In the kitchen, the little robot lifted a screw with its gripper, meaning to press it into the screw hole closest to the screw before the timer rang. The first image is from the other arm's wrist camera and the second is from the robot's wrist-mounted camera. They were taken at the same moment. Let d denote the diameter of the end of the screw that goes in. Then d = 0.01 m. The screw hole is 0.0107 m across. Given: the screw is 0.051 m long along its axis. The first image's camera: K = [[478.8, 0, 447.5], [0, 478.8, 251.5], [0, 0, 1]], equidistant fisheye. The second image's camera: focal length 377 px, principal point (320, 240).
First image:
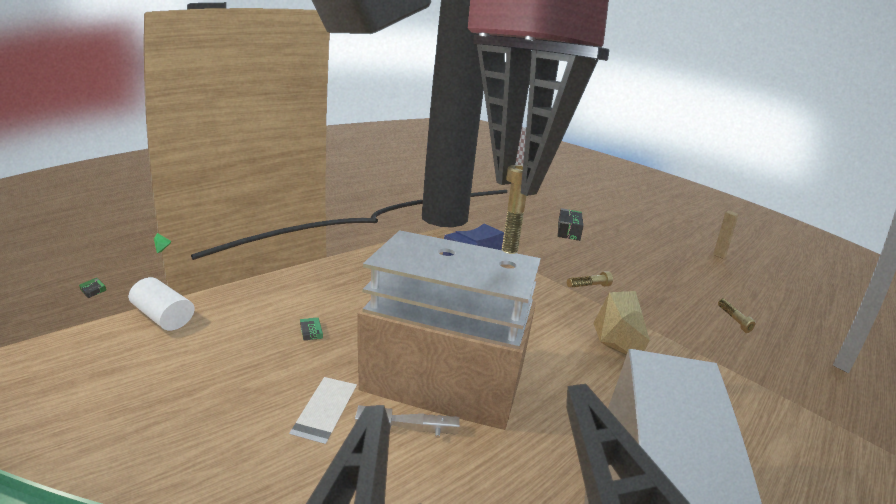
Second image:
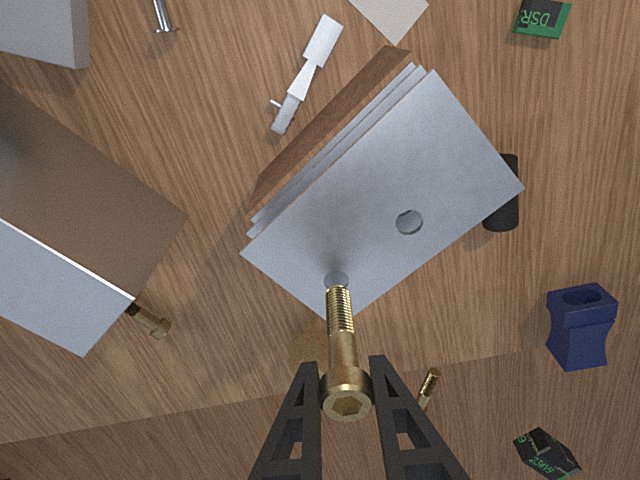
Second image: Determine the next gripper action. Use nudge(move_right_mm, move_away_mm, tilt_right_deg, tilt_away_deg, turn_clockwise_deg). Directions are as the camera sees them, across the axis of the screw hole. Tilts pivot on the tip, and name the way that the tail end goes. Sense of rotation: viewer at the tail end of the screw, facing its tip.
nudge(0.0, 0.1, 0, 0, 0)
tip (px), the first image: (509, 250)
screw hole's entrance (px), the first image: (507, 264)
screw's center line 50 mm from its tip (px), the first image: (521, 168)
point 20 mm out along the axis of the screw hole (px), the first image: (512, 233)
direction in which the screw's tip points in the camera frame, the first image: [-0.08, 0.91, 0.41]
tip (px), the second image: (337, 294)
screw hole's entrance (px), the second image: (336, 281)
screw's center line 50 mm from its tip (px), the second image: (347, 404)
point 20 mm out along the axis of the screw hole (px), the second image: (339, 313)
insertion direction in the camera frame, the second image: [-0.01, -0.49, 0.87]
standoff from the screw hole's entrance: 9.1 mm
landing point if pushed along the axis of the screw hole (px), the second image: (336, 281)
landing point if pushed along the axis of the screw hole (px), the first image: (507, 264)
